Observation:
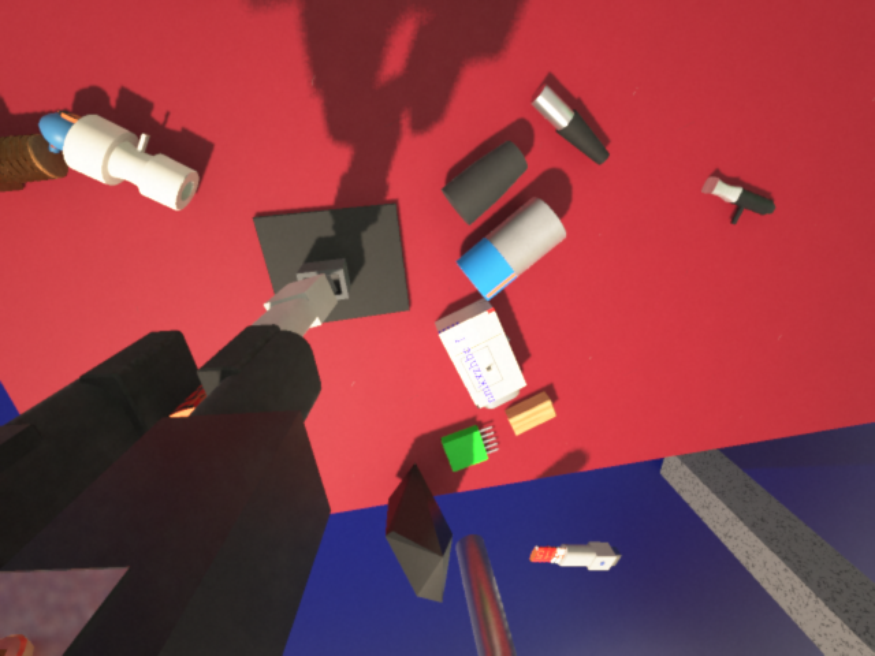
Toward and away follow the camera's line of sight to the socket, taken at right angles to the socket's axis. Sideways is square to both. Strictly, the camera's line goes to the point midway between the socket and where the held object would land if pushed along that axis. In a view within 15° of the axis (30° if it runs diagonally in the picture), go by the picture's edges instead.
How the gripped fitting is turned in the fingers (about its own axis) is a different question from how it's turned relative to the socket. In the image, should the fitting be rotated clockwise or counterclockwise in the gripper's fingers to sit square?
clockwise
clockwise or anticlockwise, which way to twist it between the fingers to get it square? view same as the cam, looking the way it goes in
clockwise
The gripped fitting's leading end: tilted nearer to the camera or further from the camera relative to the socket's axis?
nearer
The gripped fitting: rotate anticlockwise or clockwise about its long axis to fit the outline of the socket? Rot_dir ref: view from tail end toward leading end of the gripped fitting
clockwise
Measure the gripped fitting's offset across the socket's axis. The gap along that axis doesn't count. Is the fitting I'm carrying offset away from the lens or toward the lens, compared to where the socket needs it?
It's offset toward the lens.
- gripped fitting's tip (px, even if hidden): (319, 286)
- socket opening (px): (323, 286)
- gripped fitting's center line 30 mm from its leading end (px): (291, 316)
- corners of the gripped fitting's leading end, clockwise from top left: (302, 282), (329, 274), (336, 289), (310, 297)
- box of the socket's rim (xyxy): [303, 274, 342, 298]
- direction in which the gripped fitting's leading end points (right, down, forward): [0.01, -0.42, 0.91]
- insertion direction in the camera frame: [-0.19, -0.39, 0.90]
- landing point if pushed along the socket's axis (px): (322, 279)
